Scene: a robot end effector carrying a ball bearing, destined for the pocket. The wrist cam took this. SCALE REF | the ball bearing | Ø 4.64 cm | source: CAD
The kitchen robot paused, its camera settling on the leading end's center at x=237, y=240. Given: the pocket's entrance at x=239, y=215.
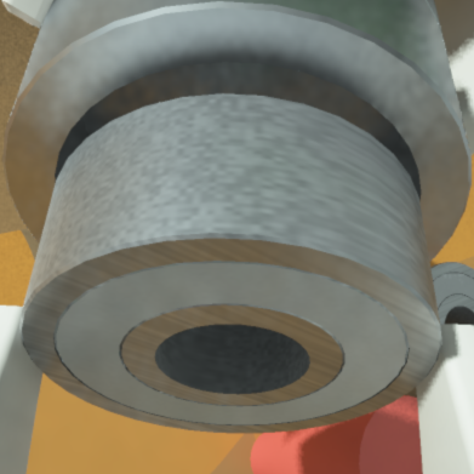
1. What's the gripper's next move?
It's lined up and straight, so guide it straight in.
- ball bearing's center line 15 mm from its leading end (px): x=233, y=342
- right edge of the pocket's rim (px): x=414, y=224
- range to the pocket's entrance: 8.2 cm

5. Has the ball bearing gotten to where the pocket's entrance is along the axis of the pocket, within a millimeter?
no
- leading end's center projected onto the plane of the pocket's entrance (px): x=239, y=215
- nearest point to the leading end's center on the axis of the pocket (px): x=237, y=240
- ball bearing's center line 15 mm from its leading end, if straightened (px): x=233, y=342
